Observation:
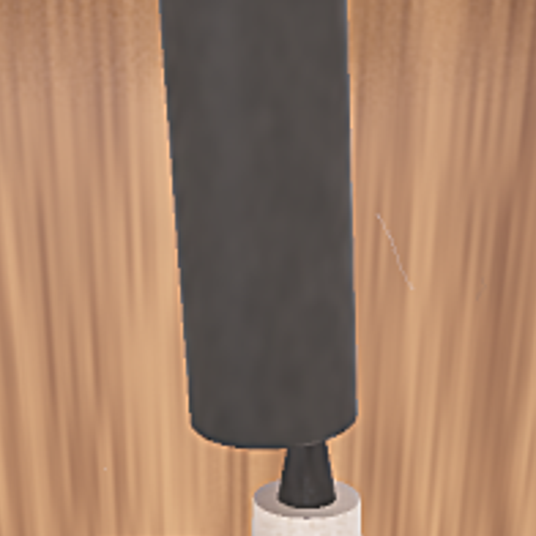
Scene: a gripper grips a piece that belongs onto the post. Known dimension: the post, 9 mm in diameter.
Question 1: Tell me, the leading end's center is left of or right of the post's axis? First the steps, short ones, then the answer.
Leading end at [274, 420], post at [307, 434]
Gap along the axis ≈ 3.2 mm
Pushed straight on, it lands at [274, 463]
Its miss has a component of 33.1 px left
Scale that way ≈ 13.84 px/mm
Offset = 33.1 / 13.84 = 2.4 mm
Final answer: left
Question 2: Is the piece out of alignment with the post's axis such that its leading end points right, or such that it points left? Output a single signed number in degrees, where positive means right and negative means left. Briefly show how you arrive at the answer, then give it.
Leading end at [274, 420]
20 mm back along its center line: [259, 126]
If it were straight, that would be at [274, 126]
The difference has a component of 14.7 px left
At about 15.64 px/mm, that's 14.7 / 15.64 = 0.9 mm
Its back end leans asin(0.9 / 20) = 3° that way, so its leading end points right
Final answer: 3
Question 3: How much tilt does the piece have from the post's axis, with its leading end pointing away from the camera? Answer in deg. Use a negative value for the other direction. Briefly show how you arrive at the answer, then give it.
Leading end at [274, 420]
20 mm back along its center line: [259, 126]
If it were straight, that would be at [274, 126]
The difference has a component of 0.0 px away from the camera
At about 2.47 px/mm, that's 0.0 / 2.47 = 0.0 mm
Its back end leans asin(0.0 / 20) = 0° that way
Final answer: 0
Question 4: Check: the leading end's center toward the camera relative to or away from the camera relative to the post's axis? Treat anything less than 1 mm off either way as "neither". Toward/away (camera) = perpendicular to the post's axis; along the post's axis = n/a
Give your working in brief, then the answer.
Leading end at [274, 420], post at [307, 434]
Gap along the axis ≈ 3.2 mm
Pushed straight on, it lands at [274, 463]
Its miss has a component of 28.8 px toward the camera
Scale that way ≈ 5.02 px/mm
Offset = 28.8 / 5.02 = 5.7 mm
Final answer: toward
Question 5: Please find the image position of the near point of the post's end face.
[307, 441]
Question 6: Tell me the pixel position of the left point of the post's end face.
[289, 434]
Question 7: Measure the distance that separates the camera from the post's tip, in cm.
10.6 cm
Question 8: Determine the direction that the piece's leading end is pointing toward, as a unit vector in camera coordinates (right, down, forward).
[0.04, 0.92, 0.40]
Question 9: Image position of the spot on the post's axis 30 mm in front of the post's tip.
[311, 7]
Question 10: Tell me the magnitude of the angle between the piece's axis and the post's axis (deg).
3°
